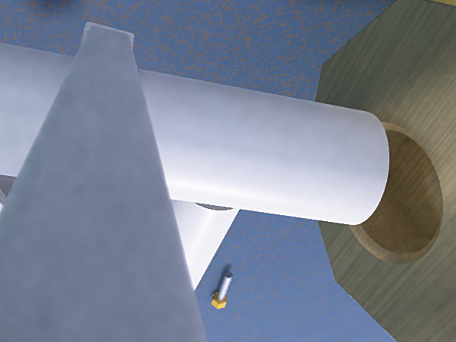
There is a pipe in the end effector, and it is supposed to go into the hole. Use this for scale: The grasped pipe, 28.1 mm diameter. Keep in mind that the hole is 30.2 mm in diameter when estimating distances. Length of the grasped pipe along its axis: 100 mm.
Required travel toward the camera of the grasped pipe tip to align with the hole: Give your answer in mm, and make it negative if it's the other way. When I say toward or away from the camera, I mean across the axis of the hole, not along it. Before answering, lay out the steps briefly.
Leading end at (355, 167), hole at (384, 192)
Gap along the axis ≈ 4.3 mm
Pushed straight in, it lands at (369, 165)
Its miss has a component of 9.7 px away from the camera
Scale that way ≈ 2.88 px/mm
Offset = 9.7 / 2.88 = 3.4 mm
Final answer: 3.4

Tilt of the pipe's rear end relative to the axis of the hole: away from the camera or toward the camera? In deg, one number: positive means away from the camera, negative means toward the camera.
9

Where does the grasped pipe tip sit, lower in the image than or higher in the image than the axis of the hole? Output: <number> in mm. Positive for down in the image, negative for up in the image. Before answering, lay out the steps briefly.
Leading end at (355, 167), hole at (384, 192)
Gap along the axis ≈ 4.3 mm
Pushed straight in, it lands at (369, 165)
Its miss has a component of 27.9 px up in the image
Scale that way ≈ 4.12 px/mm
Offset = 27.9 / 4.12 = 6.8 mm
Final answer: -6.8

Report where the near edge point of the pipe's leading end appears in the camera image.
(389, 159)

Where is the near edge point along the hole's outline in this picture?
(433, 187)

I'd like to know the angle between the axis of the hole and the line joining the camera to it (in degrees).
47

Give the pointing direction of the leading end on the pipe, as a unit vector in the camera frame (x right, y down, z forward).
[0.97, 0.17, 0.19]

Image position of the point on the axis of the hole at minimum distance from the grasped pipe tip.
(370, 193)

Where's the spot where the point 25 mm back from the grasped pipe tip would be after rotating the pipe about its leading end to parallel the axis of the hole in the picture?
(269, 176)

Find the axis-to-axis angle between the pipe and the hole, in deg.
17
